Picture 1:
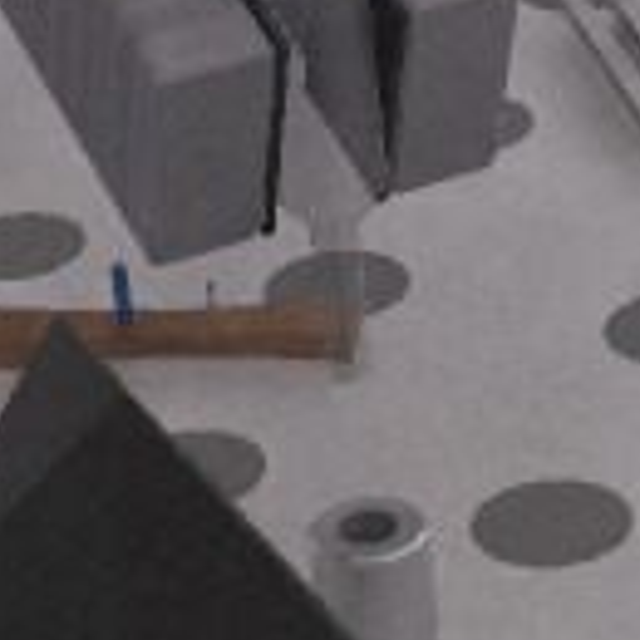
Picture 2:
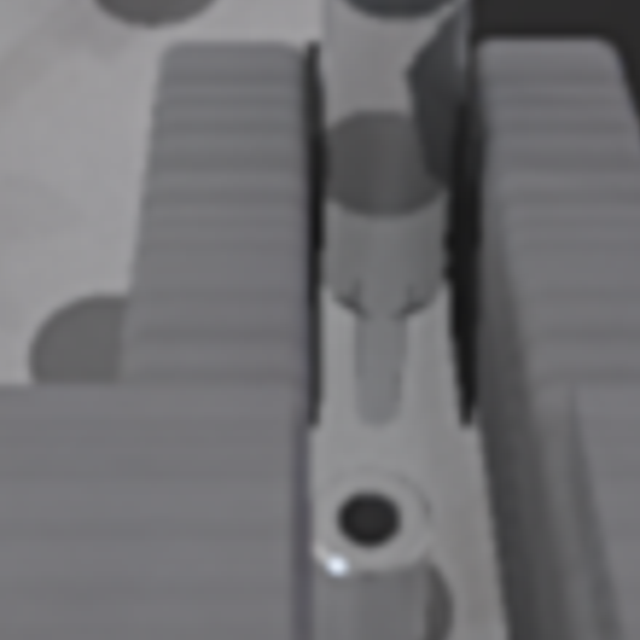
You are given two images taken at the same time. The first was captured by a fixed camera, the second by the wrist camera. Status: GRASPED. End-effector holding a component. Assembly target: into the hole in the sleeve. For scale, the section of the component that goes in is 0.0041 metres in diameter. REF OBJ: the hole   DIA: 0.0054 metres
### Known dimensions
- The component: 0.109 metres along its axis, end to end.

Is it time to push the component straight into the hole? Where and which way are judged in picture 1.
Yes. It's lined up and straight, so guide it straight in.
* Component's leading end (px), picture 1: (350, 373)
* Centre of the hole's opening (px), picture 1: (367, 527)
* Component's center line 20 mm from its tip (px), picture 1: (327, 155)
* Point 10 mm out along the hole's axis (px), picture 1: (356, 424)
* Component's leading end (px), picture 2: (376, 408)
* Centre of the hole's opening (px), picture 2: (369, 519)
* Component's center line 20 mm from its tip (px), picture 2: (384, 240)
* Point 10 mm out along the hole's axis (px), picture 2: (372, 448)
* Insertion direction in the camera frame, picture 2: [0.00, 0.71, 0.70]
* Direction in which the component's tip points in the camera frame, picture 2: [0.00, 0.71, 0.70]
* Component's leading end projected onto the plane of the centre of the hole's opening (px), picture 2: (371, 517)
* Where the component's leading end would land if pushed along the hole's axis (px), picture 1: (366, 528)

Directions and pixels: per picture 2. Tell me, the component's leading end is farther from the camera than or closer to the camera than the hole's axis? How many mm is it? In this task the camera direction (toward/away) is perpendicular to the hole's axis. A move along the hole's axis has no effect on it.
0.2 mm farther
